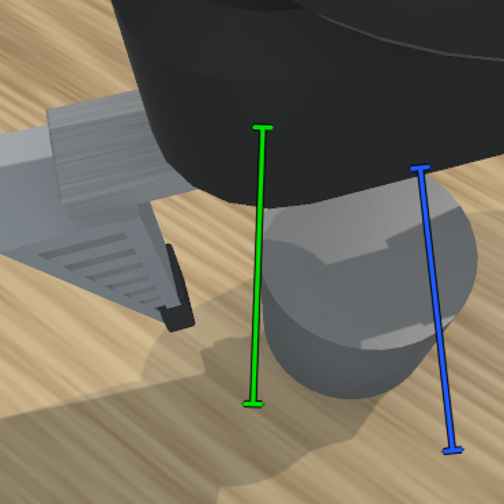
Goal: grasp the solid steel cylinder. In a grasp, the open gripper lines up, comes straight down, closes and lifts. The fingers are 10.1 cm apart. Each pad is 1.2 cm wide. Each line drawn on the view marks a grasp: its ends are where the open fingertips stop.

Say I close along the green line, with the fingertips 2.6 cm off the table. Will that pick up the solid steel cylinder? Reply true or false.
false
